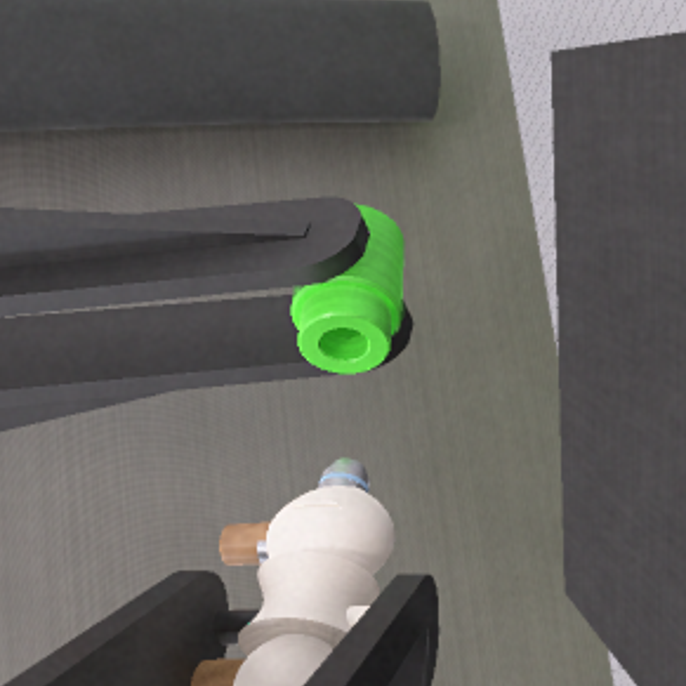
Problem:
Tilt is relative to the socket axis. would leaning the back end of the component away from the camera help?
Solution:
no
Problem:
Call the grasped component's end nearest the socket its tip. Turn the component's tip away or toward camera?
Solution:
away
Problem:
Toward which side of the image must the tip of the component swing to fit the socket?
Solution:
Left
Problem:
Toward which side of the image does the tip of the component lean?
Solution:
Right
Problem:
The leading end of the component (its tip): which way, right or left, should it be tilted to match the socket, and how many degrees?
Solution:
Left, 8°
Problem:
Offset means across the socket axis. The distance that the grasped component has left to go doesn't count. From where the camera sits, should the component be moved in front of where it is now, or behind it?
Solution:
in front
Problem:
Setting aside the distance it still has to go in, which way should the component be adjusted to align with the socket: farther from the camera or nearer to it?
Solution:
Nearer
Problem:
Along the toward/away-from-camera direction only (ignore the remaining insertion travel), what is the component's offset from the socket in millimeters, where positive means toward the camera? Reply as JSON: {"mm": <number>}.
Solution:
{"mm": -6}
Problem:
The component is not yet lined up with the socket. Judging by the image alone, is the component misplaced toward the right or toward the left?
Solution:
Toward the right
